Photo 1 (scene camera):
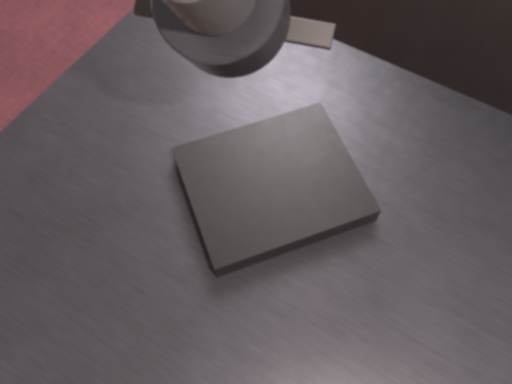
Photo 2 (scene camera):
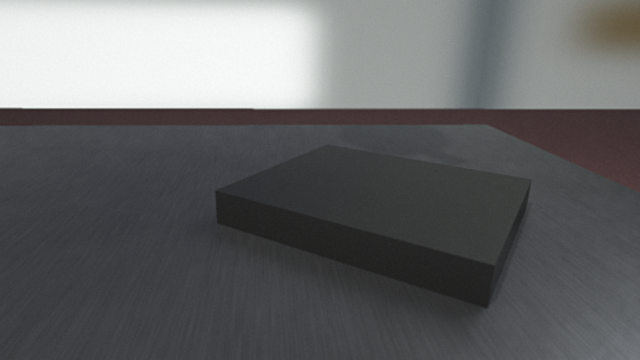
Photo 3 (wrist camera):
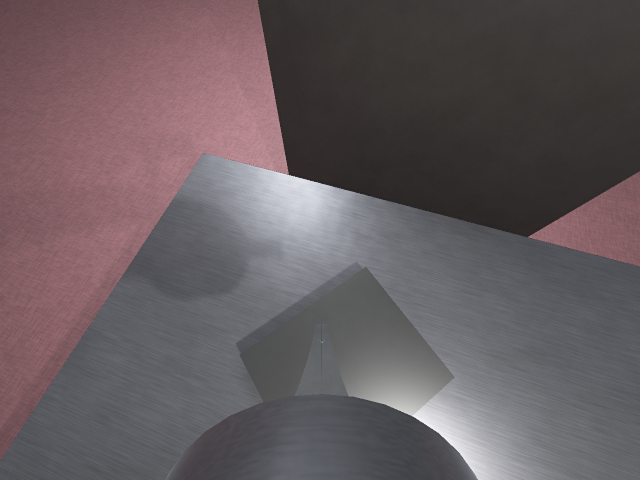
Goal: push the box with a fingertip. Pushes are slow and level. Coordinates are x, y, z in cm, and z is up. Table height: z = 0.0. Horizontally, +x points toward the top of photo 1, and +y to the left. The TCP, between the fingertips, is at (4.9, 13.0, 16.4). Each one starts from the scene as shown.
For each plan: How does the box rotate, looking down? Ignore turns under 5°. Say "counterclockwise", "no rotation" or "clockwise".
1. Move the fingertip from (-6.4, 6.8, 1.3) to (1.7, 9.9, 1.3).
counterclockwise
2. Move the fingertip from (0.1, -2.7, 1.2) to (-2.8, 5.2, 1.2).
clockwise
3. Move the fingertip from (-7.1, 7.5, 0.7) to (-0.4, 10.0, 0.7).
no rotation
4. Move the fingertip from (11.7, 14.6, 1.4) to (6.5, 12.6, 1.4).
no rotation
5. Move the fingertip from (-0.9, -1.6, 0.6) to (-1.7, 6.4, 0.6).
clockwise
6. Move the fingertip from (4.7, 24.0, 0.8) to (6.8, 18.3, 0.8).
clockwise
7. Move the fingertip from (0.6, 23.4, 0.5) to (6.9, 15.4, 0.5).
clockwise
